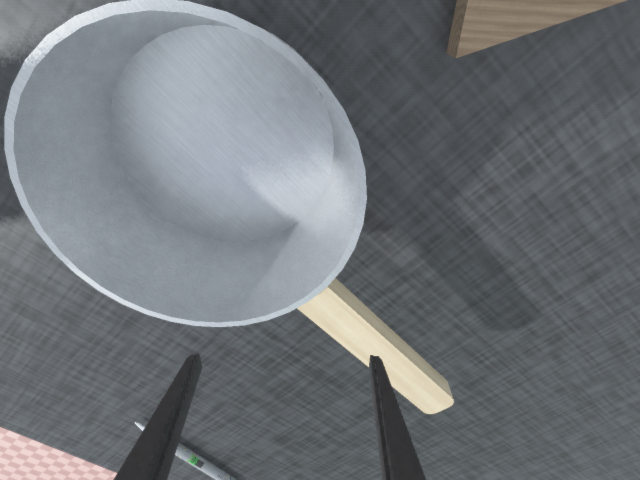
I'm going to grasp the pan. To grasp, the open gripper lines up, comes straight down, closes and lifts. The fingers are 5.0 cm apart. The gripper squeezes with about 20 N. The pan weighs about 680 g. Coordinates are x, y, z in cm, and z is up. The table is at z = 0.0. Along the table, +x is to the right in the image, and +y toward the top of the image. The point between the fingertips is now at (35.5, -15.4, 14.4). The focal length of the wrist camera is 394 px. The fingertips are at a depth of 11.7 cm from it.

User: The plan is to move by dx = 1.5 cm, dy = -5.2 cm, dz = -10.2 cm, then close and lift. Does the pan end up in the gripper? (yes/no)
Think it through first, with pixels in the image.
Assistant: Open fingertips: (286, 280) and (371, 281)
Their height above the table: 4.2 cm
Way in: a finger hits the pan at (281, 308).
Answer: no
